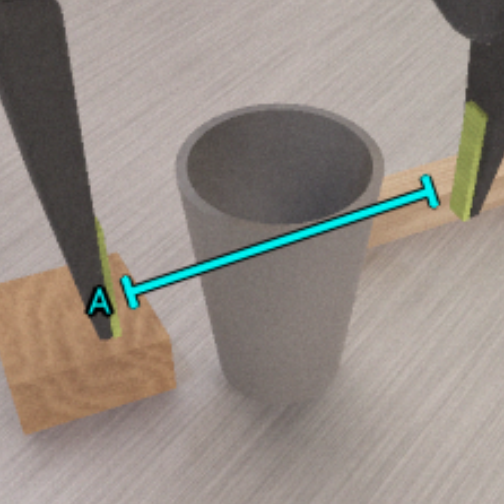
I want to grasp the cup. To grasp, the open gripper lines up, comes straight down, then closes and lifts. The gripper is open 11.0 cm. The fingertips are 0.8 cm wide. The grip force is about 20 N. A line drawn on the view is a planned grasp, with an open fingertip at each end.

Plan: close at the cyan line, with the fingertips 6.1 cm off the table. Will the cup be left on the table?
No.
